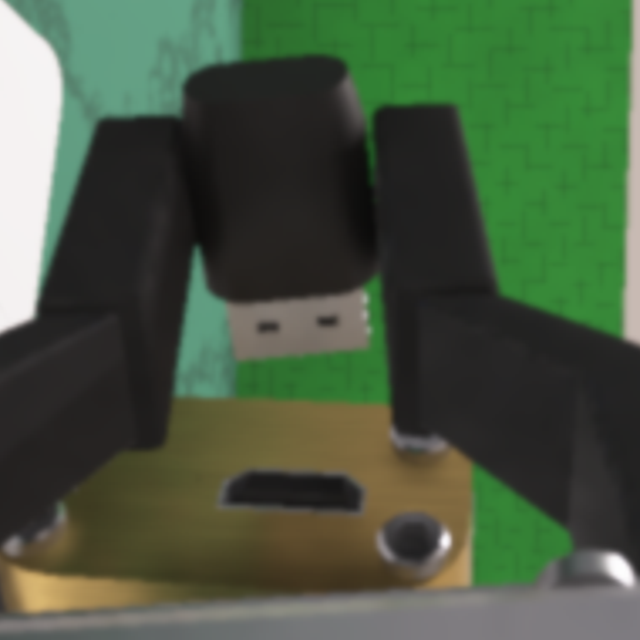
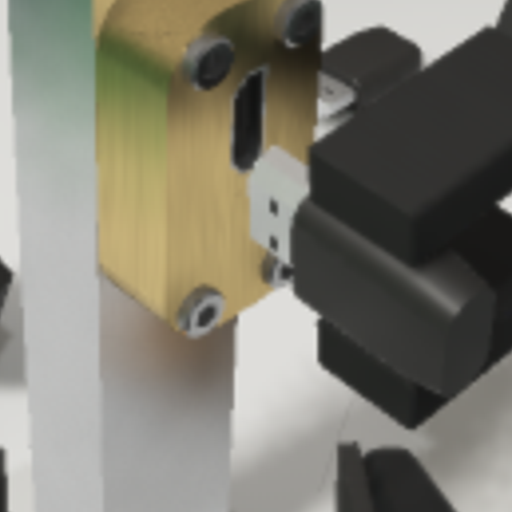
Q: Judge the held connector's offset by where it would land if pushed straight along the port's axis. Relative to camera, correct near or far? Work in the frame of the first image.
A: Near
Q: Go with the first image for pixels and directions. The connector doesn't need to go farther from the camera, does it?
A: No, it doesn't.
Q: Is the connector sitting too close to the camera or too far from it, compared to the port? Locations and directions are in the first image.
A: Too far
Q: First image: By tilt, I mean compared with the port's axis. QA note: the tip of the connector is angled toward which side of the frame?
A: Right
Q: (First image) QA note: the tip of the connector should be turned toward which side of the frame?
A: Left
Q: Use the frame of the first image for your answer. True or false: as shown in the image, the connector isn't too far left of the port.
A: True
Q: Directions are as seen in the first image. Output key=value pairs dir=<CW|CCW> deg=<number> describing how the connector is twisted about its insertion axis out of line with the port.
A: dir=CCW deg=8.0
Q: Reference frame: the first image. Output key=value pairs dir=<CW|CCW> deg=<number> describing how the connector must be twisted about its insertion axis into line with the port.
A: dir=CW deg=8.0
